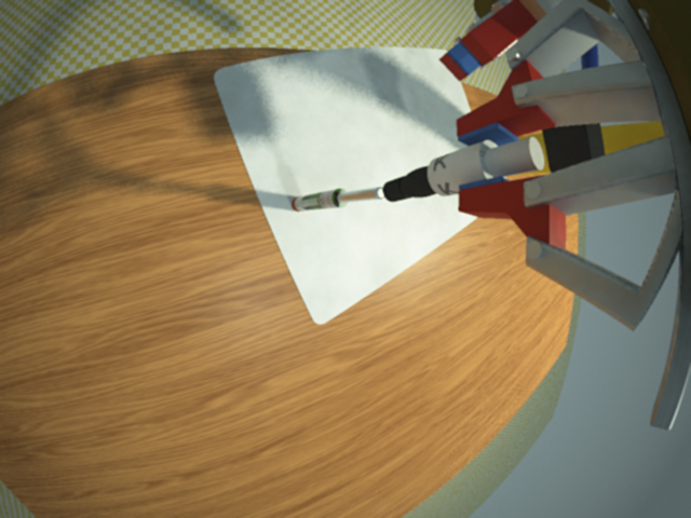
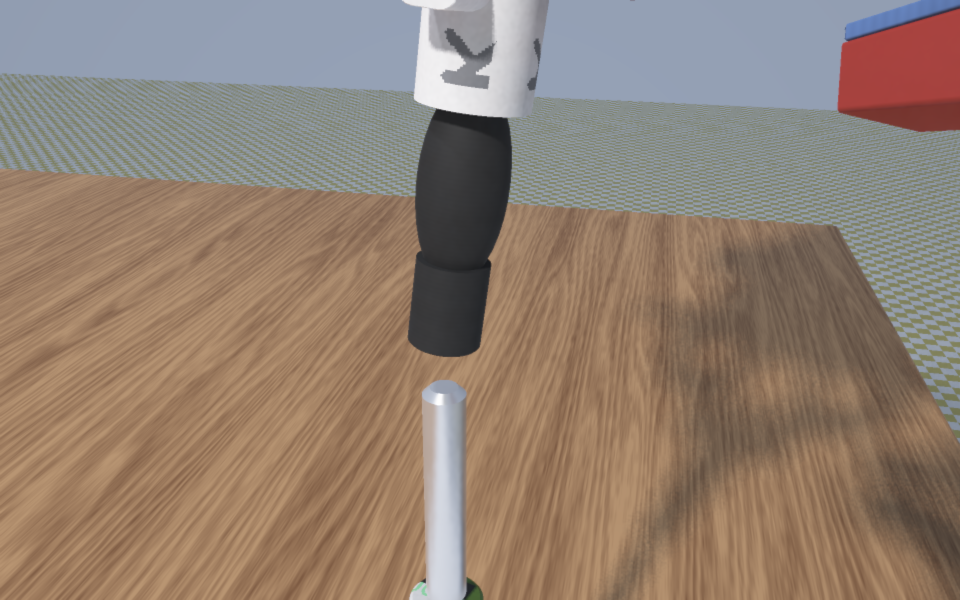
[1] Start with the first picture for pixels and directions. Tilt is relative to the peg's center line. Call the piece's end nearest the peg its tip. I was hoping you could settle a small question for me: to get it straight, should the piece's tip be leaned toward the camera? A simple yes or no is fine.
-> Yes
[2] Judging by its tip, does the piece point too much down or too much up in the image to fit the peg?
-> down
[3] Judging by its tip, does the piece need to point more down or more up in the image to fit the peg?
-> up
